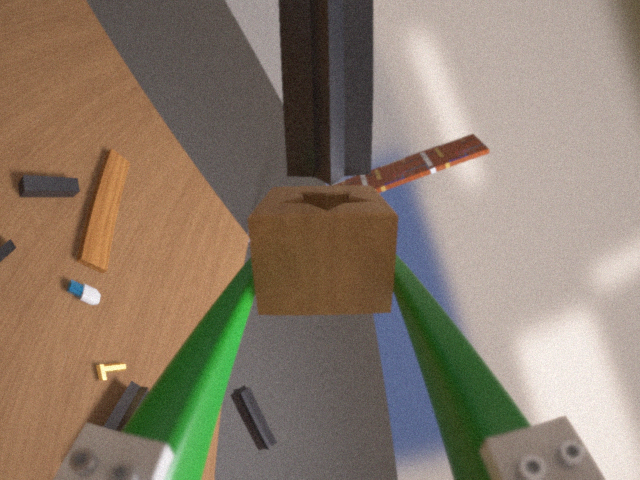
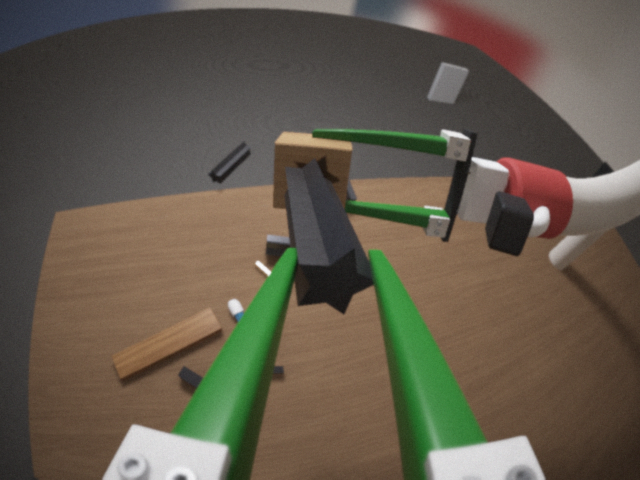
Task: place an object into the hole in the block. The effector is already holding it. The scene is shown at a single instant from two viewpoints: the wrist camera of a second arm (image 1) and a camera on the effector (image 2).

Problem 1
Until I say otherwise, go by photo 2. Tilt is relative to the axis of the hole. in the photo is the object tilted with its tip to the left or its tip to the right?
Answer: left
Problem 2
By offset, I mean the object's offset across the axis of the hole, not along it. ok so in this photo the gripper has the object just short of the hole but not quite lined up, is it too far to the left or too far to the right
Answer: too far to the left
